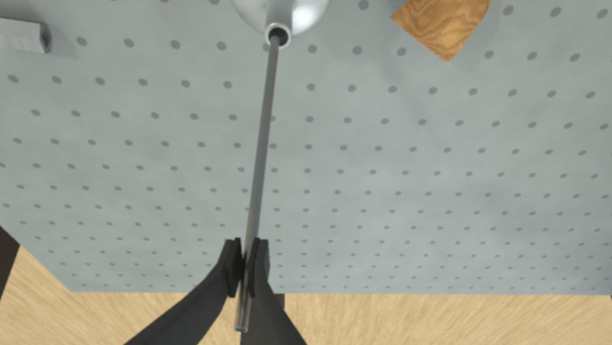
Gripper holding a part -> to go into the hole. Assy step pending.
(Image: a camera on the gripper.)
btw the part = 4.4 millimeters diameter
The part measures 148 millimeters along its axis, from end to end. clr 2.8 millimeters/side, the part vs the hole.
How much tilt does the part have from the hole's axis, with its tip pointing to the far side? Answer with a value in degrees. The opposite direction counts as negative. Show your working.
Tip at (275, 39)
50 mm back along its center line: (266, 113)
If it were straight, that would be at (271, 113)
The difference has a component of 1.0 px to the far side
At about 1.84 px/mm, that's 1.0 / 1.84 = 0.5 mm
Its rear end leans asin(0.5 / 50) = 1° that way, so its tip points to the near side
Final answer: -1
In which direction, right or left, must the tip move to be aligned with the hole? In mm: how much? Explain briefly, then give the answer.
Tip at (275, 39), hole at (278, 37)
Gap along the axis ≈ 1.6 mm
Pushed straight in, it lands at (275, 37)
Its miss has a component of 2.9 px left
Scale that way ≈ 2.08 px/mm
Offset = 2.9 / 2.08 = 1.4 mm
Final answer: 1.4 mm right
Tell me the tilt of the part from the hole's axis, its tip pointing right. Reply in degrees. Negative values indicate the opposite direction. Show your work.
Tip at (275, 39)
50 mm back along its center line: (266, 113)
If it were straight, that would be at (271, 113)
The difference has a component of 5.3 px left
At about 2.35 px/mm, that's 5.3 / 2.35 = 2.3 mm
Its rear end leans asin(2.3 / 50) = 3° that way, so its tip points right
Final answer: 3
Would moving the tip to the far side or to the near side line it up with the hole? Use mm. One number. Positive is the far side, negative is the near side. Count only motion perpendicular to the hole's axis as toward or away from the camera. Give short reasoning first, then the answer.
Tip at (275, 39), hole at (278, 37)
Gap along the axis ≈ 1.6 mm
Pushed straight in, it lands at (275, 37)
Its miss has a component of 0.9 px to the far side
Scale that way ≈ 1.94 px/mm
Offset = 0.9 / 1.94 = 0.5 mm
Final answer: -0.5
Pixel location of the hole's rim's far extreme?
(277, 46)
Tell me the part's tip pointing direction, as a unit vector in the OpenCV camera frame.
[0.03, -0.88, 0.47]
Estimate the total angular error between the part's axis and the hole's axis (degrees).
3
